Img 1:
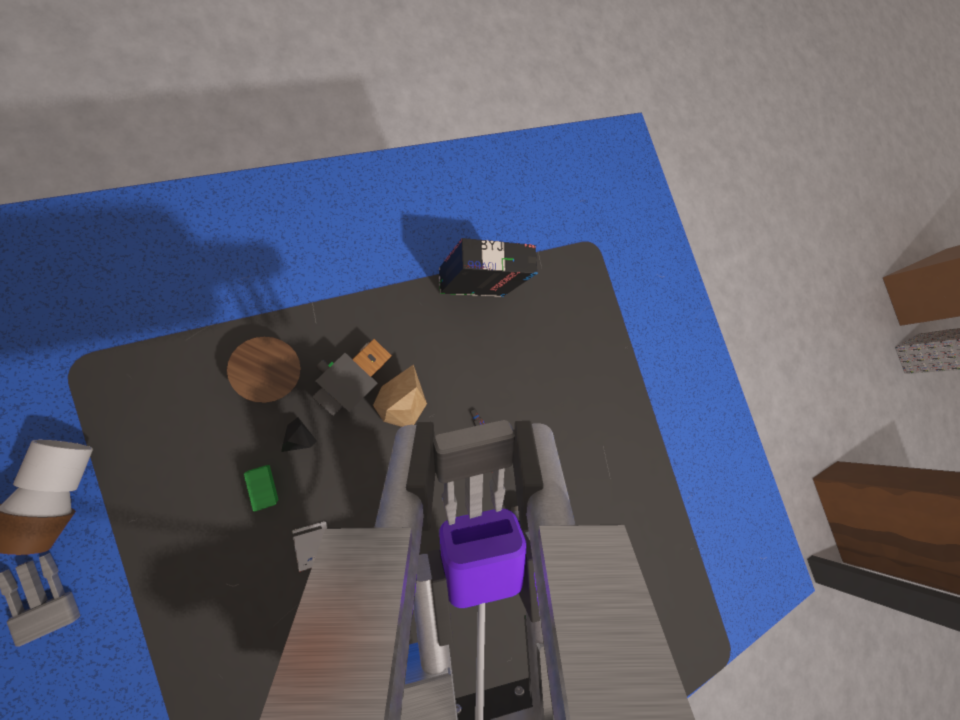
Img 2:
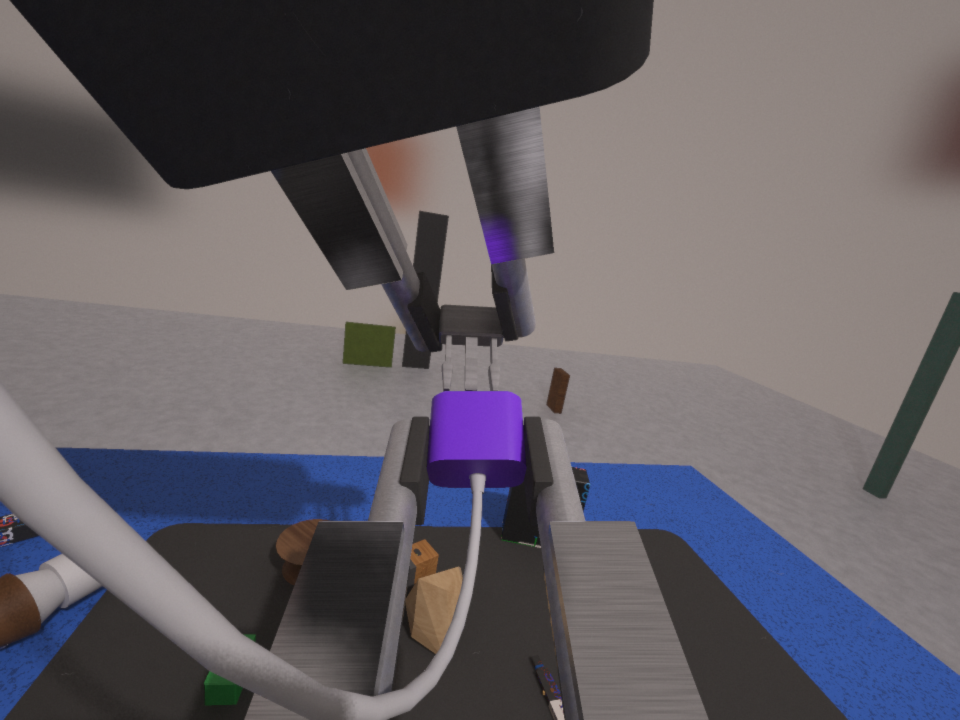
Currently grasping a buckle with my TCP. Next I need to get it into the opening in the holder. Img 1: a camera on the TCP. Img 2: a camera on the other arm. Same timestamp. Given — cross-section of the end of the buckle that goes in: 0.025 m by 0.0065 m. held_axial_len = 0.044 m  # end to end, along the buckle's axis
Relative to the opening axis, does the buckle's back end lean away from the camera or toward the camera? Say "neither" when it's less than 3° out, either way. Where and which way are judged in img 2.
Toward

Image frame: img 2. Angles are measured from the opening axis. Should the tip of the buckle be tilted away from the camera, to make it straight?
No

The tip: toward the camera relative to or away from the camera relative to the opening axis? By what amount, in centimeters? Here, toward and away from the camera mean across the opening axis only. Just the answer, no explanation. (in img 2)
0.36 cm away

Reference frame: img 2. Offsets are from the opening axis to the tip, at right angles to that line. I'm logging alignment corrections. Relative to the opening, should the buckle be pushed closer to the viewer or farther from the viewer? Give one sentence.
It should be pushed closer to the viewer.

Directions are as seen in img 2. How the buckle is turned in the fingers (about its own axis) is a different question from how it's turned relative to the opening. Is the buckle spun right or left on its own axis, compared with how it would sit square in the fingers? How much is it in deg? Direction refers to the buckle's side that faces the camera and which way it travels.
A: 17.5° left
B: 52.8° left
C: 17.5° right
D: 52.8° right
C

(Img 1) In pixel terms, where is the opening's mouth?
[482, 531]

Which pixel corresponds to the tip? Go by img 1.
[473, 510]

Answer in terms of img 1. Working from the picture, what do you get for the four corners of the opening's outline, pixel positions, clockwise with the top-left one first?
[450, 530], [508, 518], [514, 532], [453, 545]

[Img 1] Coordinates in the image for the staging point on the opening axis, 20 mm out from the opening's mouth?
[482, 498]

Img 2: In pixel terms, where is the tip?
[470, 393]

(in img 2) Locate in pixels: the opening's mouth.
[477, 408]

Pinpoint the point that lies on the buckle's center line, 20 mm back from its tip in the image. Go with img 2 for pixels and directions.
[471, 353]

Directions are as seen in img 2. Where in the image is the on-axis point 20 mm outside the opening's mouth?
[477, 367]

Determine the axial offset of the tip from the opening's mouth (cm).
0.93

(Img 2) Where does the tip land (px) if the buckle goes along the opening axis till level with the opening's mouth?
[470, 412]

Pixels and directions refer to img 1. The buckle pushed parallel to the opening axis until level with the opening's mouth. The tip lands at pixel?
[473, 525]

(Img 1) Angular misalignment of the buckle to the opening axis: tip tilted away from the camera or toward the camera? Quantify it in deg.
4.2° away

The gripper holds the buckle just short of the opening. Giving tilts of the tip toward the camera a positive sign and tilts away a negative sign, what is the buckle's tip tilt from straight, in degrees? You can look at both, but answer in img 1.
-4.2°
